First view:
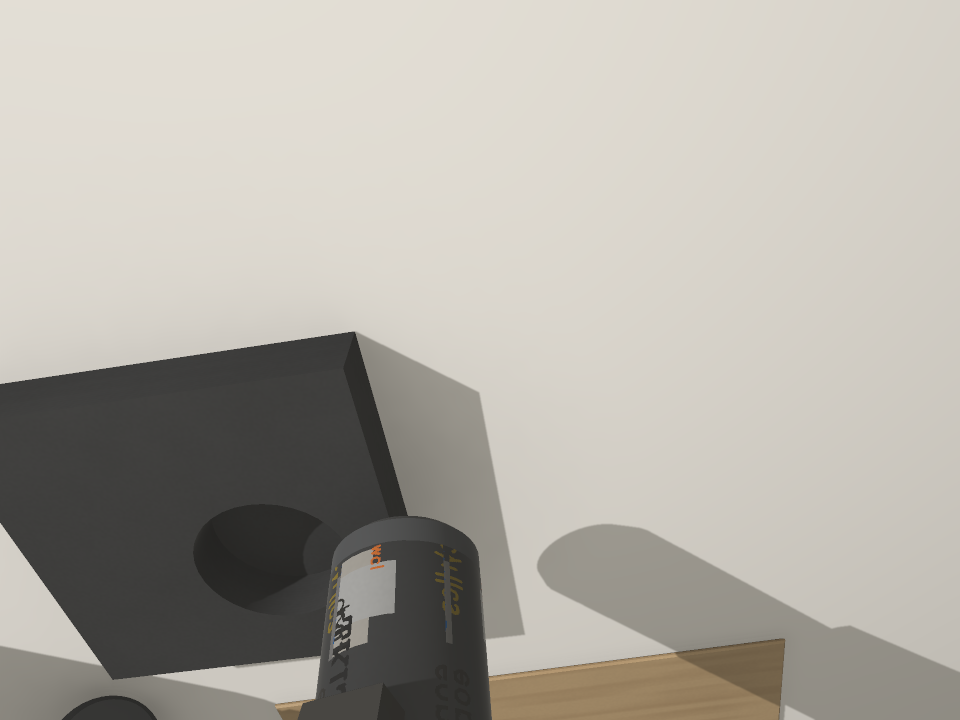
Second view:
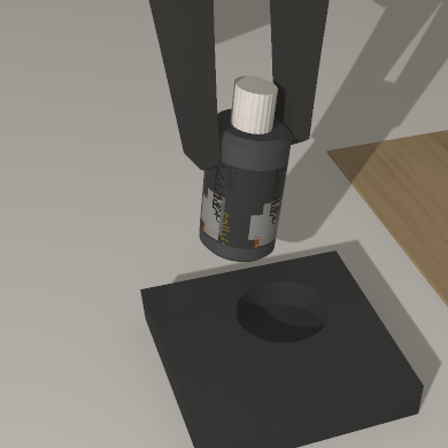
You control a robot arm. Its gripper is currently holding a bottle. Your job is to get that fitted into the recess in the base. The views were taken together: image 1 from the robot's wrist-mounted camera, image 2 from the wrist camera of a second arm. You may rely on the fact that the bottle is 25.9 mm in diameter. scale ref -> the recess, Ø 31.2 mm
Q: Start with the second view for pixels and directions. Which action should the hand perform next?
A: Swing the bottle's rear end 9 degrees left and 4 degrees toward the camera, pivoting on its leading end. Move the bottle 14.8 mm right and 25.7 mm toward the camera. Then guide it straight in.
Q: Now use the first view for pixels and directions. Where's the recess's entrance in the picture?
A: (273, 563)
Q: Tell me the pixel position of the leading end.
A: (406, 553)
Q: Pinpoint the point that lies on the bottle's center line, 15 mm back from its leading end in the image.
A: (405, 632)
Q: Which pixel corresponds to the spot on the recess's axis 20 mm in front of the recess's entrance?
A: (244, 652)
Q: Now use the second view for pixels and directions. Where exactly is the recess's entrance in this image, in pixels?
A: (282, 310)
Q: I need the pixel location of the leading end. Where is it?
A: (236, 244)
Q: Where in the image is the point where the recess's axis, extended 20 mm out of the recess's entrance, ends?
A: (282, 262)
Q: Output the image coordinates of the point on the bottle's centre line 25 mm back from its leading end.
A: (245, 176)
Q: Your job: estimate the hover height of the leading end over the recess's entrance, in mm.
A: 8.1
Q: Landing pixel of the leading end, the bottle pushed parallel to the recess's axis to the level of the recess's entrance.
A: (237, 263)
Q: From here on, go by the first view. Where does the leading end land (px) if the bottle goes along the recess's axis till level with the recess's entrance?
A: (410, 521)
